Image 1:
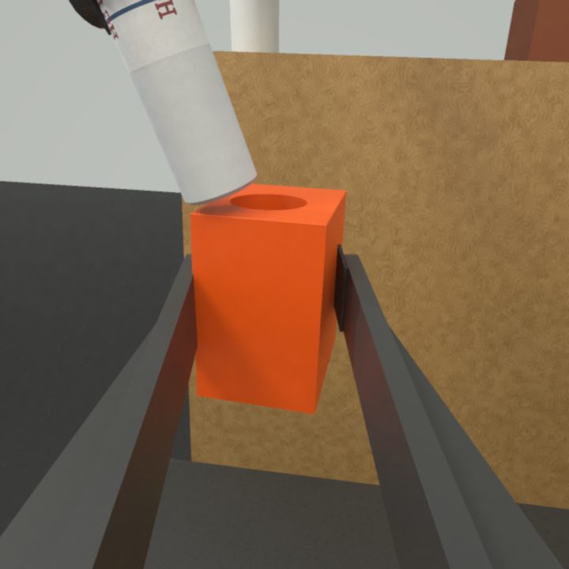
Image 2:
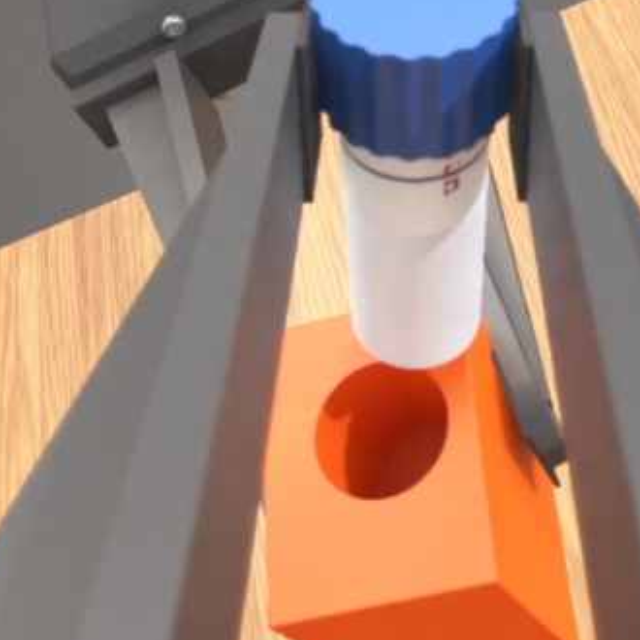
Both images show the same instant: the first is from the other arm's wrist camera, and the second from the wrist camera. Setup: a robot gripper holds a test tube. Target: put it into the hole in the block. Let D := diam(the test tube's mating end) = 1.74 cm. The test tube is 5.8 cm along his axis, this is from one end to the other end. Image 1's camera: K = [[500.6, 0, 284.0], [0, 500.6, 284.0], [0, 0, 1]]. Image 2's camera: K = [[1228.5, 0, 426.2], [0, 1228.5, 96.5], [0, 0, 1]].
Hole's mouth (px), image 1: [268, 201]
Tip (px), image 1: [222, 191]
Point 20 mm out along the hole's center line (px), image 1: [270, 116]
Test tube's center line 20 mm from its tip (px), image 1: [187, 102]
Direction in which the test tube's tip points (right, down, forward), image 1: [0.32, 0.86, 0.40]
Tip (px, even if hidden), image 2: [415, 318]
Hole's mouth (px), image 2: [380, 428]
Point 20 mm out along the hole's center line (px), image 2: [324, 371]
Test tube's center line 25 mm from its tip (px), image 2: [415, 198]
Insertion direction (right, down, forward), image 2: [0.32, 0.55, 0.77]
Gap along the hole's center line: 4.3 mm
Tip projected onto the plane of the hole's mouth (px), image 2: [425, 330]
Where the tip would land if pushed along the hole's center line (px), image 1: [222, 209]
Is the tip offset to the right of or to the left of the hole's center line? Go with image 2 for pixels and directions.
Right
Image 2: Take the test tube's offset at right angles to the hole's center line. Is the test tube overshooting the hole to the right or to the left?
right
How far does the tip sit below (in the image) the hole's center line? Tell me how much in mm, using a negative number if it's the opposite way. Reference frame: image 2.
-13.2
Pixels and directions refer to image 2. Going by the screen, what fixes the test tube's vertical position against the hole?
Bring it lower
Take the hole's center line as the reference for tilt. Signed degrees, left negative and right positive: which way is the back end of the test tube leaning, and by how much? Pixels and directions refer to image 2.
+18°
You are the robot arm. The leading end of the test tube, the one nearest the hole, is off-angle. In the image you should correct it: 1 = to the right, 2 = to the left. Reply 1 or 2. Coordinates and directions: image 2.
1
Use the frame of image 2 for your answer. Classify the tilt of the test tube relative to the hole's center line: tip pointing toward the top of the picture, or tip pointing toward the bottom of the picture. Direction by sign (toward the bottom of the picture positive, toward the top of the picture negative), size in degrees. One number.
10
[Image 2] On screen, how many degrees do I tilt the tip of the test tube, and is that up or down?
10°, up
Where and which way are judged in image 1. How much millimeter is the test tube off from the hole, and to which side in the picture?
11.0 mm to the left
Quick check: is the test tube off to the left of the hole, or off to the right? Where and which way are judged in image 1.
It's off to the left.
